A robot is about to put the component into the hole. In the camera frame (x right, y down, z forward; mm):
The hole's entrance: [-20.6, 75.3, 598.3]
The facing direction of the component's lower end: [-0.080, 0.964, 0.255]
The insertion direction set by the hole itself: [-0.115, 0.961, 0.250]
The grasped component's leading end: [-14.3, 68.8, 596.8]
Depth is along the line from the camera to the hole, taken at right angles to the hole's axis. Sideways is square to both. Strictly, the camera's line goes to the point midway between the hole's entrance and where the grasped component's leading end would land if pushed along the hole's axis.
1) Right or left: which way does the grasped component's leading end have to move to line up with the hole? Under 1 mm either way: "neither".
Left

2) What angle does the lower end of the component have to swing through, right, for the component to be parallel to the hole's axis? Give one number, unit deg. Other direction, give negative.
-2

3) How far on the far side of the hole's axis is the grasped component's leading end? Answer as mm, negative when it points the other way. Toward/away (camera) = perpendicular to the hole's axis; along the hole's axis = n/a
0
